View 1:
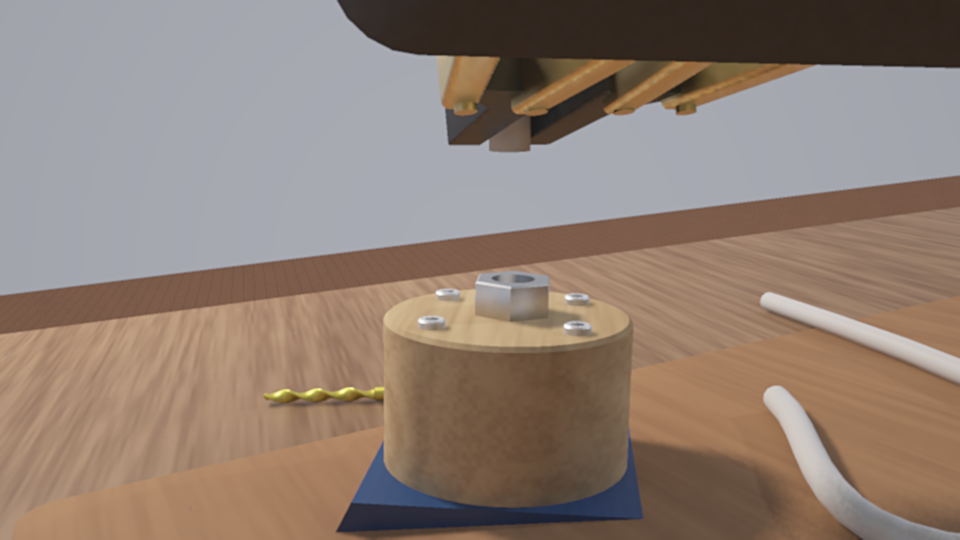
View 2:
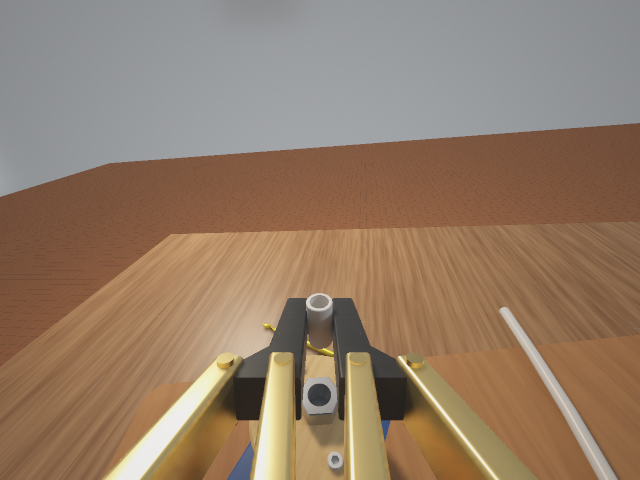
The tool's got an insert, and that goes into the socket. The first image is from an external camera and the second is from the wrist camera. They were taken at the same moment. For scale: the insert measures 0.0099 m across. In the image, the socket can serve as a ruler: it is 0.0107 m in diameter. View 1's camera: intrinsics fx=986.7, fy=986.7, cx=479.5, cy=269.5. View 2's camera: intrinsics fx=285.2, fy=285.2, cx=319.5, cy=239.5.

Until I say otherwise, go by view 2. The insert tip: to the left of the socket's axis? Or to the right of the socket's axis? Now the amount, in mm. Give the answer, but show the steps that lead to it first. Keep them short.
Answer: Tip at (320,338), socket at (319,394)
Gap along the axis ≈ 30.4 mm
Pushed straight in, it lands at (320,383)
Its miss has a component of 1.2 px to the right
Scale that way ≈ 2.18 px/mm
Offset = 1.2 / 2.18 = 0.6 mm
Answer: 0.6 mm right
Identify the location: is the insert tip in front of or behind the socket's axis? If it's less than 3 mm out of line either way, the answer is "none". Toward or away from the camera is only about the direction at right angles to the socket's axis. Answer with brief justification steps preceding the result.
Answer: View 2: tip at (320,338), socket at (319,394)
View 1: tip at (509,150), socket at (513,278)
Let g be the gap along the axis, d the offset away from view 2's camera, and s the offset to the right in view 2
s ≈ 0.6 mm
In view 2 it looks 20.1 mm out along the axis: 0.51 g + 0.86 d = 20.1
In view 1 it looks 30.8 mm out along the axis: 0.98 g + 0.18 d + 0.08 s = 30.8
Solving: g = 30.4 mm, d = 5.3 mm
Answer: behind
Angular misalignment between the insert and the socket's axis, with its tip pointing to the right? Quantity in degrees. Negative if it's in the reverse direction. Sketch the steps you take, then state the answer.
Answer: Tip at (320,338)
20 mm back along its center line: (319,302)
If it were straight, that would be at (320,302)
The difference has a component of 1.4 px to the left
At about 2.65 px/mm, that's 1.4 / 2.65 = 0.5 mm
Its tail end leans asin(0.5 / 20) = 1° that way, so its tip points to the right
Answer: 1
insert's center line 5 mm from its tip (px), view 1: (509,129)
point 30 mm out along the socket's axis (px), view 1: (516,153)
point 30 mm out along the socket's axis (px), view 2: (319,350)
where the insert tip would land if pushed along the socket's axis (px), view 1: (507,274)
